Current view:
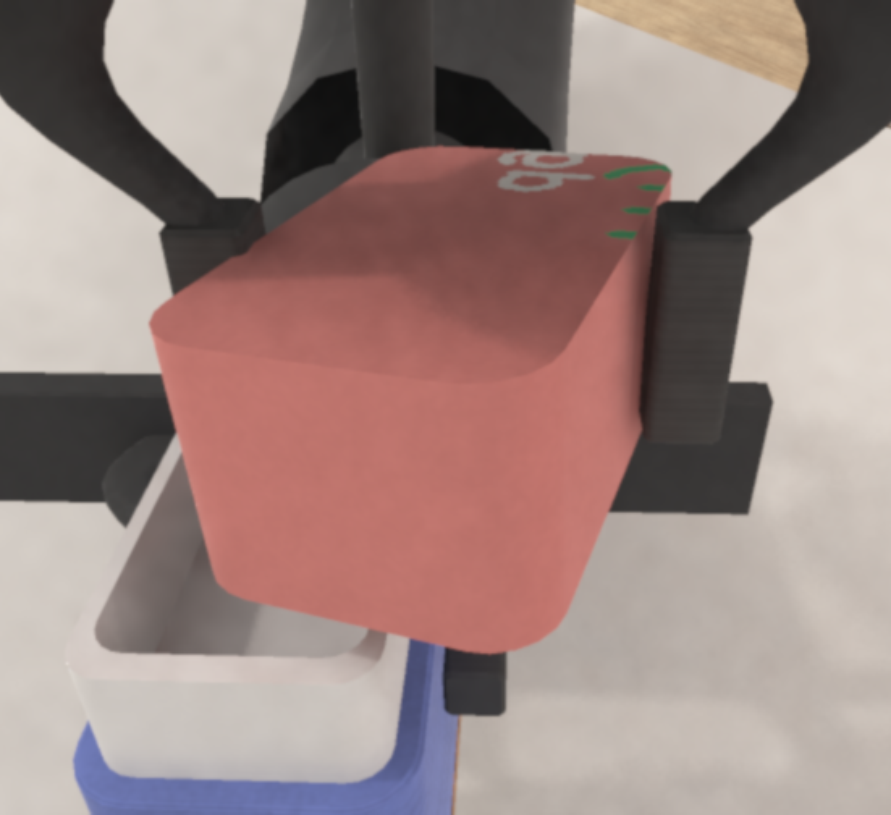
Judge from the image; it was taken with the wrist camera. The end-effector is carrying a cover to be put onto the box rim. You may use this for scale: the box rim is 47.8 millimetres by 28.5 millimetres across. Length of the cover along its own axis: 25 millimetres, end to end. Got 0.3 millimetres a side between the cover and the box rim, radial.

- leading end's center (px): (465, 455)
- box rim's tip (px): (274, 500)
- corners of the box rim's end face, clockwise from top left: (205, 376), (428, 379), (378, 686), (48, 678)
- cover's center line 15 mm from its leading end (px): (456, 326)
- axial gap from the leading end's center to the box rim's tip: 5 mm
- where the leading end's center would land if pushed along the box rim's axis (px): (466, 489)
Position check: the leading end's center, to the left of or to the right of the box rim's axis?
right
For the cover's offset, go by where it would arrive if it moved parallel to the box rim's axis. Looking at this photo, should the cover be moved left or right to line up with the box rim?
It should be moved left.
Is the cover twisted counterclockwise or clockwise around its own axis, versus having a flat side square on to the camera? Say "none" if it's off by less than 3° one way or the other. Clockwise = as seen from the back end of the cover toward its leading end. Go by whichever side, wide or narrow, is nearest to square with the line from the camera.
clockwise
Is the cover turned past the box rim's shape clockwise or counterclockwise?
clockwise
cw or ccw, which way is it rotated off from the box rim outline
cw
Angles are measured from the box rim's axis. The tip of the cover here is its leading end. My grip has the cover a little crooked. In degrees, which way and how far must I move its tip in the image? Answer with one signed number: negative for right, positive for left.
2°
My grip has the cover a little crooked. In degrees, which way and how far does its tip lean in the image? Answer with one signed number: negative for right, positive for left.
-2°
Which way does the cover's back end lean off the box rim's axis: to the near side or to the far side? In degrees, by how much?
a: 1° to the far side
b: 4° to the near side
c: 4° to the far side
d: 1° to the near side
c
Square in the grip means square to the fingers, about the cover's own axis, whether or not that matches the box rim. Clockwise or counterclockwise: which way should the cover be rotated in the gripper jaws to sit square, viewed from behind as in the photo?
Counterclockwise
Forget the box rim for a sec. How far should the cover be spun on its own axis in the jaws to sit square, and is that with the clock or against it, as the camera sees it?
18 degrees against the clock
